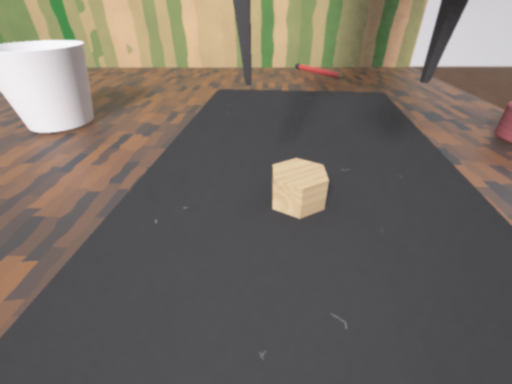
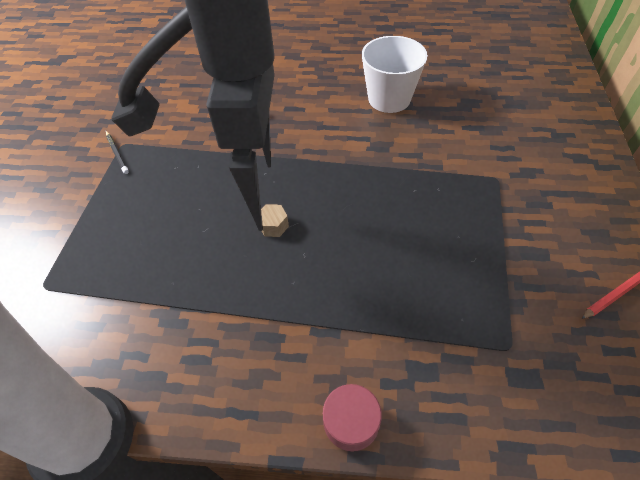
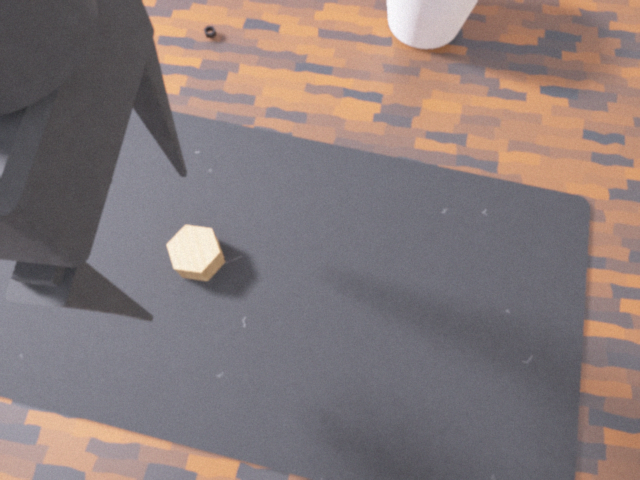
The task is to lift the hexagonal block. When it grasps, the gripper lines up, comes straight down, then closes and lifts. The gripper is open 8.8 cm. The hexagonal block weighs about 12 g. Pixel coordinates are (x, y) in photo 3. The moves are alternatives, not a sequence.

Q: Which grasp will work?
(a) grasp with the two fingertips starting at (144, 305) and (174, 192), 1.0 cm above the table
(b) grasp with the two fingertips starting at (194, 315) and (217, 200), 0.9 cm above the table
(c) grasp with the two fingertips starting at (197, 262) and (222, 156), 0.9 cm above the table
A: (b)

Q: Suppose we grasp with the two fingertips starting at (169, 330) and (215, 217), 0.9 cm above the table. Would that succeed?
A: Yes.

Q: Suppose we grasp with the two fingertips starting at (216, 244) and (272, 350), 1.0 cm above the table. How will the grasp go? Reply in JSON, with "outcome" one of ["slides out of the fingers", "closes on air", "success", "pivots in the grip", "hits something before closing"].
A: {"outcome": "hits something before closing"}
